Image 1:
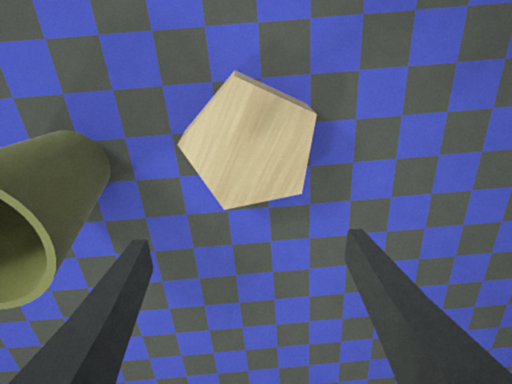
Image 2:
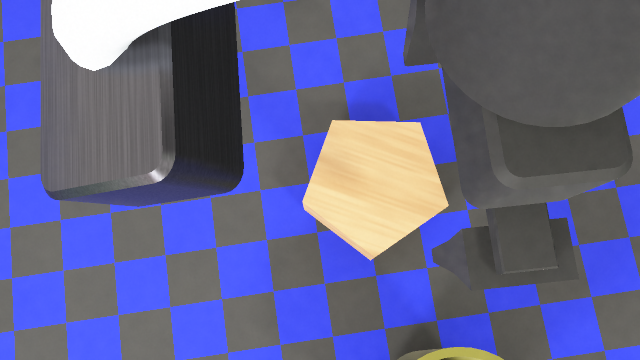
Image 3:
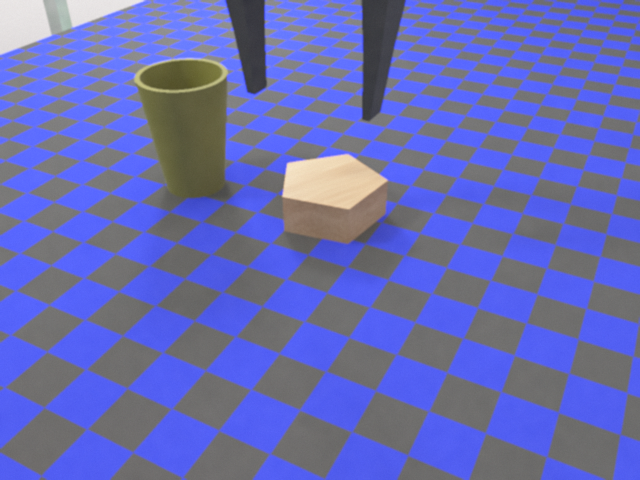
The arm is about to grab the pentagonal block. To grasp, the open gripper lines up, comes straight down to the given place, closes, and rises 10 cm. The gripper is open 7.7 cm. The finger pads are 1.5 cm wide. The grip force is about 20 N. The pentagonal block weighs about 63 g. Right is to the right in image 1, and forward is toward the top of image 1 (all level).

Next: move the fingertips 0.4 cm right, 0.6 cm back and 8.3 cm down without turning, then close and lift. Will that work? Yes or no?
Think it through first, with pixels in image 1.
Open fingertips: (191, 180) and (312, 175)
Their height above the table: 0.8 cm
Way in: clear.
The fingers overlap it by 2.0 cm from their tips.
Width at the pads: 5.7 cm
Once gripped, the pads press on it about 20° from head-on.
Weight: about 63 g
Center of mass: (250, 143), 2.6 cm horizontally from the middle of where it's gripped
The pads can hold that.
Answer: Yes
